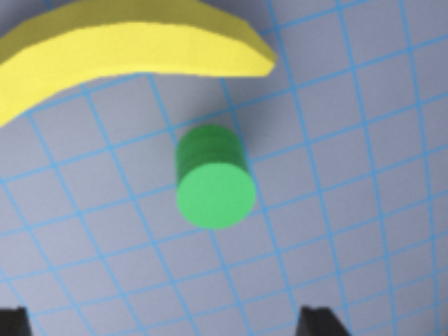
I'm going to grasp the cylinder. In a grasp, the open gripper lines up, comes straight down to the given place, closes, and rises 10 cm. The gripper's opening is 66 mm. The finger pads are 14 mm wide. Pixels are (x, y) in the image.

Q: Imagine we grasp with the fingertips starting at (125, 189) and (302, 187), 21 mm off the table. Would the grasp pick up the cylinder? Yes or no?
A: Yes
